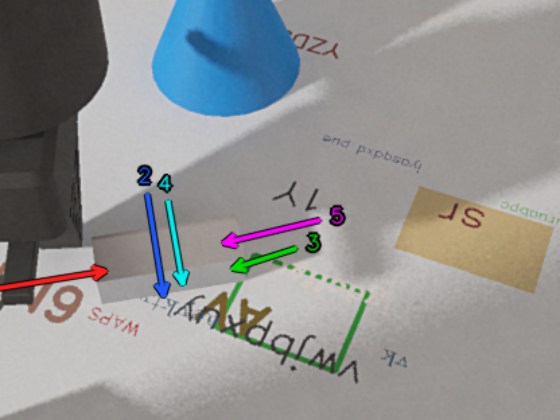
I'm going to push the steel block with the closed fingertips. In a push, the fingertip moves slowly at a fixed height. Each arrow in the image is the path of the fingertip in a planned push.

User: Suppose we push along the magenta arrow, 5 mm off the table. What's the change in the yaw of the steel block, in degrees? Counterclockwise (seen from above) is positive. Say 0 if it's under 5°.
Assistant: 0
